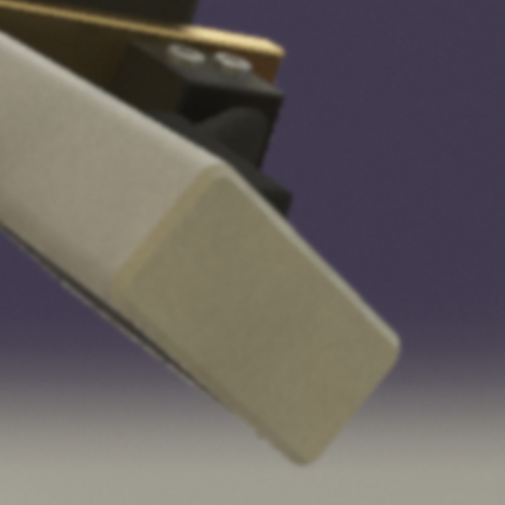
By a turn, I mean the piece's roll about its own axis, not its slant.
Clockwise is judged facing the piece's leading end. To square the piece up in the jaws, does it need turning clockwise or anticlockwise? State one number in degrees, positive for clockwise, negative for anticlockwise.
-30

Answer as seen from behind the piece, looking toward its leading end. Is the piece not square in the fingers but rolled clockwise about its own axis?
No

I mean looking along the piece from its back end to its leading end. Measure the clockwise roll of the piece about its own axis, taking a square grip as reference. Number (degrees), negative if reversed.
-30
